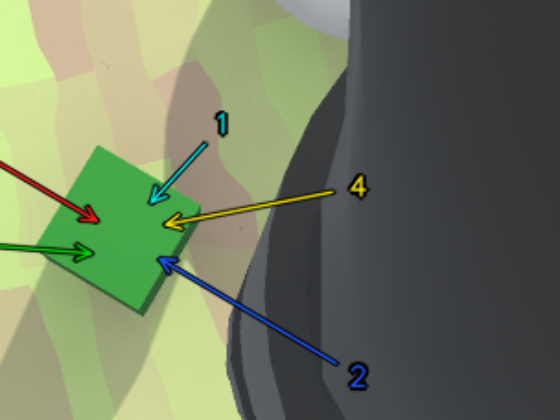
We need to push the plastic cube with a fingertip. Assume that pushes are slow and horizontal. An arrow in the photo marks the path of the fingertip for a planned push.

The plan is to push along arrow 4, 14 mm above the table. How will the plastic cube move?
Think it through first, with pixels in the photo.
The push goes from [332, 192] to [166, 224].
In the photo, it goes mostly left.
The center of mass is at [121, 233].
The push's line passes through the center of mass.
Pushing left, through the center of mass, slides it with almost no turn.
Answer: It slides along with almost no turn.
